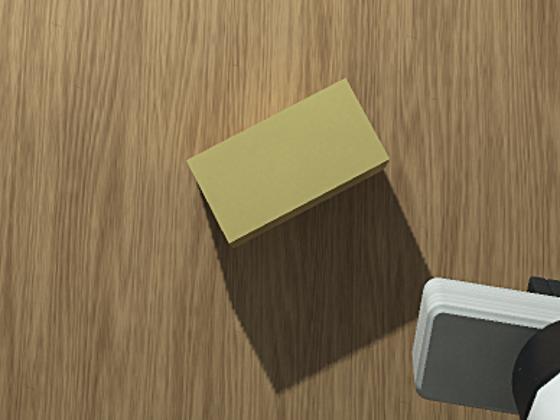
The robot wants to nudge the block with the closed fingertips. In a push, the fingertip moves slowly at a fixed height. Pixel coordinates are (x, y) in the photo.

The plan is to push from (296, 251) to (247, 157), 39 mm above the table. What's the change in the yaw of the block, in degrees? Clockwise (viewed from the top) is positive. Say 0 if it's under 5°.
40
